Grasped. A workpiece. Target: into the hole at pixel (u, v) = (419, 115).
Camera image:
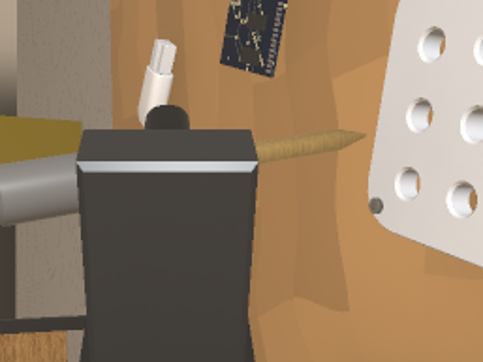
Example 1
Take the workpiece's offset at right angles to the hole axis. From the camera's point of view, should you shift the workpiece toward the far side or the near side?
The near side
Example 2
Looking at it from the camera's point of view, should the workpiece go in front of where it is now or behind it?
front
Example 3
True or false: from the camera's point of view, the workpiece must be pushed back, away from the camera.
False
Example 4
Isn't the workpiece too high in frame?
No
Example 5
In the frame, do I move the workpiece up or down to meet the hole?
up
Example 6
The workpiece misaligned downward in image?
Yes
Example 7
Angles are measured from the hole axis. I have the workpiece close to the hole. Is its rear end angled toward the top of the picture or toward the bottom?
Bottom
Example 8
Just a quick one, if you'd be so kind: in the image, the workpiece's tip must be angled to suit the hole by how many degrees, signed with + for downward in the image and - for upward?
+11.9°
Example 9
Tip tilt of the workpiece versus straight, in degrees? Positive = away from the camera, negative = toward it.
-4.3°
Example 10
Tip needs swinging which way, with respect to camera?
Away from the camera.
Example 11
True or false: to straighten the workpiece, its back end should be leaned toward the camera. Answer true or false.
true
